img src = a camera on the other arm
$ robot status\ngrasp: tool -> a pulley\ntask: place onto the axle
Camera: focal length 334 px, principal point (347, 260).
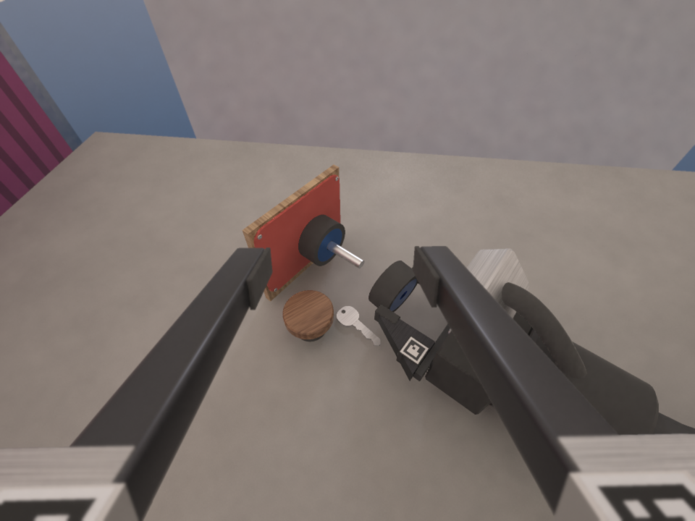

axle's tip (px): (361, 264)
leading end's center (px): (385, 280)
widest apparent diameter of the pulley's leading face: 51 px
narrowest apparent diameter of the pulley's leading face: 14 px
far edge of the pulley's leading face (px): (390, 284)
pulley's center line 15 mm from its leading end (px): (398, 291)
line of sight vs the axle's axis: 69.2°
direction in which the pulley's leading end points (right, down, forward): [-0.71, -0.59, 0.38]
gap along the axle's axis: 25.5 mm
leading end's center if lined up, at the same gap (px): (385, 279)
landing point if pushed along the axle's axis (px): (361, 266)
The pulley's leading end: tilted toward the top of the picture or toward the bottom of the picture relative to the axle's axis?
up
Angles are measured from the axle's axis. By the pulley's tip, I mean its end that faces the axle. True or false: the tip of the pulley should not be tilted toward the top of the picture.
True
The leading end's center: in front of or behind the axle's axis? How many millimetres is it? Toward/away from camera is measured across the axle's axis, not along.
Can't tell exactly from this view: somewhere between 1.0 mm in front and 10.0 mm behind. I'd look again from closer, or from another side.
